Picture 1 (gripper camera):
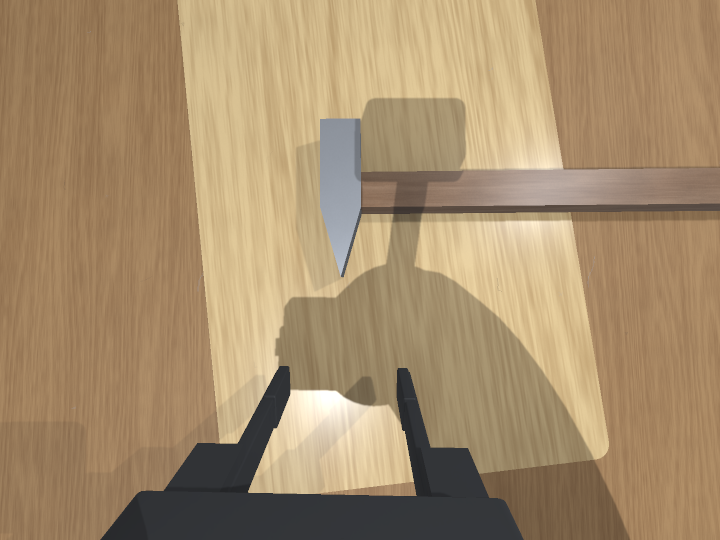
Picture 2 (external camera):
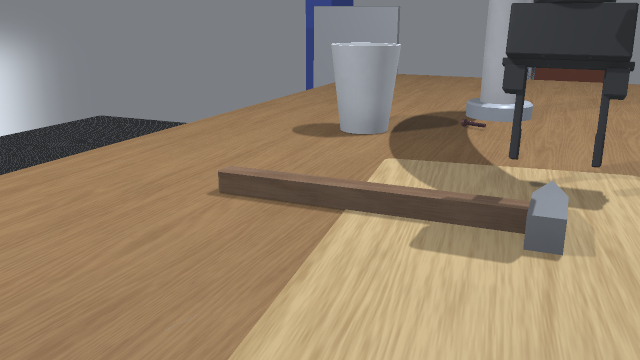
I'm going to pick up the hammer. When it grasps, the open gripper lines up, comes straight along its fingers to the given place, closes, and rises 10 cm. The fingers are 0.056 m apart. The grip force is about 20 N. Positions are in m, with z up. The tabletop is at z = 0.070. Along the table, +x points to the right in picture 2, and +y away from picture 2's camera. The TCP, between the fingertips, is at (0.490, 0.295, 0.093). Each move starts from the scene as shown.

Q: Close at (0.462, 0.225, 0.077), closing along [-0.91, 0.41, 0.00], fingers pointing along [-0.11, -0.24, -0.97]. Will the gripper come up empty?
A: No.

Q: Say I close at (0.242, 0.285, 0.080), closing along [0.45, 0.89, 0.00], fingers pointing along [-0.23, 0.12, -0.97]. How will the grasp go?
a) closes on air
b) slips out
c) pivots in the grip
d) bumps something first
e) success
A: c

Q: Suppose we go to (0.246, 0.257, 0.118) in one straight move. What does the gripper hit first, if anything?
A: Nothing

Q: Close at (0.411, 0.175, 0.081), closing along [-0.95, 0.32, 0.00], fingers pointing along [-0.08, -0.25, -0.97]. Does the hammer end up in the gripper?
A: No.

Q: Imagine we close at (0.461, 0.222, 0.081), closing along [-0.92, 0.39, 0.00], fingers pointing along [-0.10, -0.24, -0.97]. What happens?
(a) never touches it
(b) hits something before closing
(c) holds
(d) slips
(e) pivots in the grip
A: c

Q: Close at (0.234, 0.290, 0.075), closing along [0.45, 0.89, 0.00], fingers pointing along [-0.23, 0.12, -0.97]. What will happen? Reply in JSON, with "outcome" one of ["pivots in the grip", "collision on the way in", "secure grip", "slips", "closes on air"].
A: {"outcome": "pivots in the grip"}

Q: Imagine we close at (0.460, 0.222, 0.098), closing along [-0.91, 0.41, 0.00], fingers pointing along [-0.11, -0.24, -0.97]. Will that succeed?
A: No.

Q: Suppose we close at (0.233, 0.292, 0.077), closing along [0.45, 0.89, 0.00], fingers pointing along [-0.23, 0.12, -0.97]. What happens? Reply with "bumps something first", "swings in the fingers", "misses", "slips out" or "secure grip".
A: swings in the fingers

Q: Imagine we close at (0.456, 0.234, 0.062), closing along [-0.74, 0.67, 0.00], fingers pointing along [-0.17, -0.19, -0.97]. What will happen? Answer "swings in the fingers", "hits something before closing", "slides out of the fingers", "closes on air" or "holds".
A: hits something before closing
